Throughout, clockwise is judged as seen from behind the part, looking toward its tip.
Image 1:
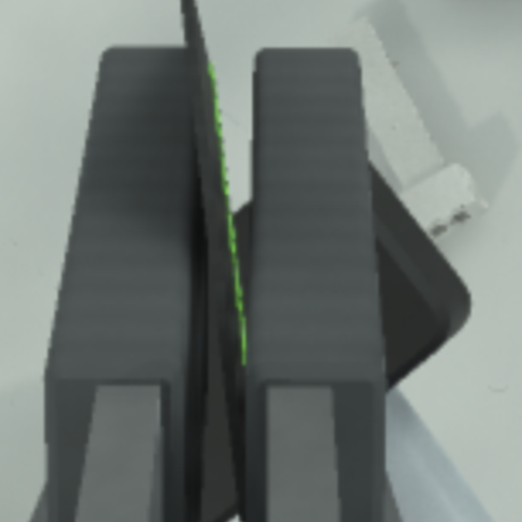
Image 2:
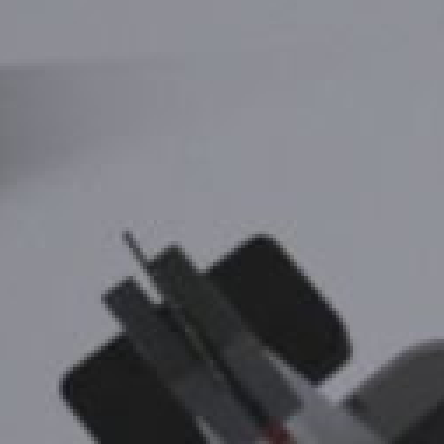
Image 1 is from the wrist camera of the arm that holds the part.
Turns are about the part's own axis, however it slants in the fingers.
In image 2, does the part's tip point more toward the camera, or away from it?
toward
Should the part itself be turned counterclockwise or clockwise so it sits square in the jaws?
clockwise
